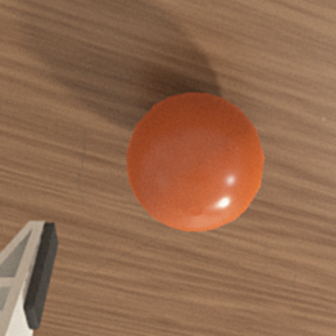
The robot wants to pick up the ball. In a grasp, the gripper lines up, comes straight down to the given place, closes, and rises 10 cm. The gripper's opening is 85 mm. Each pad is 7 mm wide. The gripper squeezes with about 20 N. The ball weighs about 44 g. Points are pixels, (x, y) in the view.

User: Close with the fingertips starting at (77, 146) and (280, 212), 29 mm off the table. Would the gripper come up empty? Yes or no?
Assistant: No
